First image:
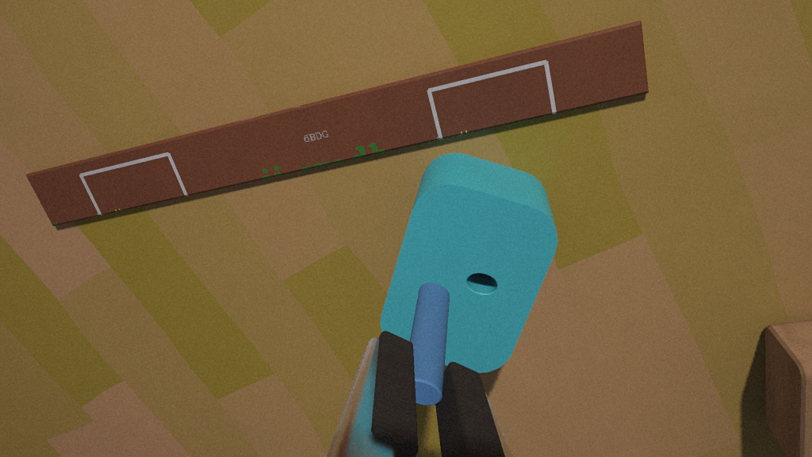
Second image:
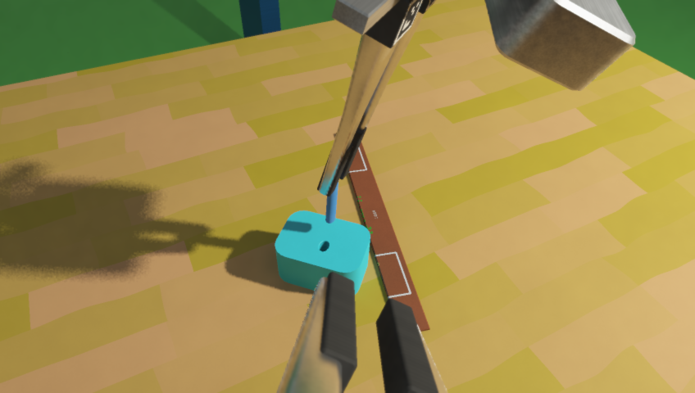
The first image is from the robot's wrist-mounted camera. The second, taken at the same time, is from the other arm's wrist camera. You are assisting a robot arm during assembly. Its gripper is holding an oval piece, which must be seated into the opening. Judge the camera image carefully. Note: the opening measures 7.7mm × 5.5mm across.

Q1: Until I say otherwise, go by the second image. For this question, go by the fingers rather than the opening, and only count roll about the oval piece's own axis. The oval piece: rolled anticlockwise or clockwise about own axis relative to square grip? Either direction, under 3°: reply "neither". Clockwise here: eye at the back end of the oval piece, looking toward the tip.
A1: Anticlockwise

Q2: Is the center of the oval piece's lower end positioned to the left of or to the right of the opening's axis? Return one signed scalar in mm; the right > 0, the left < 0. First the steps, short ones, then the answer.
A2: Tip at (330, 218), opening at (323, 246)
Gap along the axis ≈ 10.6 mm
Pushed straight in, it lands at (330, 231)
Its miss has a component of 6.7 px to the right
Scale that way ≈ 1.76 px/mm
Offset = 6.7 / 1.76 = 3.8 mm
Final answer: 3.8

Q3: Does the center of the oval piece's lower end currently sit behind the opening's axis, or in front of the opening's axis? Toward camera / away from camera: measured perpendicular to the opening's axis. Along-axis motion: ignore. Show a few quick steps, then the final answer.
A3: The second image: tip at (330, 218), opening at (323, 246)
The first image: tip at (434, 292), opening at (481, 284)
Let g be the gap along the axis, d the offset away from the second image's camera, and s the offset to the right in the second image
s ≈ 3.8 mm
In the second image it looks 15.0 mm out along the axis: 0.62 g + 0.79 d - 0.01 s = 15.0
In the first image it looks -11.0 mm across the axis (right is positive): -1.0 d - 0.04 s = -11.0
Solving: g = 10.4 mm, d = 10.8 mm
Final answer: Behind

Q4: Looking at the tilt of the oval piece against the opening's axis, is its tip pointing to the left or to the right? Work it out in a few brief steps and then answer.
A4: Tip at (330, 218)
20 mm back along its center line: (332, 194)
If it were straight, that would be at (330, 194)
The difference has a component of 1.8 px to the right
At about 1.88 px/mm, that's 1.8 / 1.88 = 1.0 mm
Its back end leans asin(1.0 / 20) = 3° that way, so its tip points to the left
Final answer: Left

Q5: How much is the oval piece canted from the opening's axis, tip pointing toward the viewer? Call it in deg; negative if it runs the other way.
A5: -1

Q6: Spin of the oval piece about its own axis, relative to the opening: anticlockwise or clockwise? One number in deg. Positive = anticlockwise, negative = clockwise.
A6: -4
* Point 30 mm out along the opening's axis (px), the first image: (481, 356)
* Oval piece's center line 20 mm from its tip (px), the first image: (428, 338)
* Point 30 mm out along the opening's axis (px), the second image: (323, 209)
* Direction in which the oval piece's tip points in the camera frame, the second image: [-0.08, 0.69, 0.72]
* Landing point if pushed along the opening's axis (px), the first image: (437, 271)
